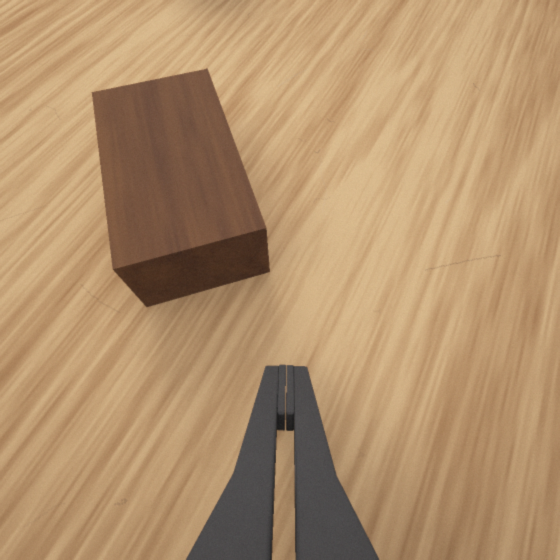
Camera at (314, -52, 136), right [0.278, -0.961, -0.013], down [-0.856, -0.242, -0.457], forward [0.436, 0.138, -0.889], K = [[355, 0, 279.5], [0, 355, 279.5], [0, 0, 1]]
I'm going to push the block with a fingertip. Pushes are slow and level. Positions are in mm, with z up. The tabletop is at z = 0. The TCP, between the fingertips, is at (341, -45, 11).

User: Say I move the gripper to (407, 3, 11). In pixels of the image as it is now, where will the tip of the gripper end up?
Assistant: (222, 200)

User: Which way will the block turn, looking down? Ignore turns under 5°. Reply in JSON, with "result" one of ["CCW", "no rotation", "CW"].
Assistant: {"result": "CCW"}
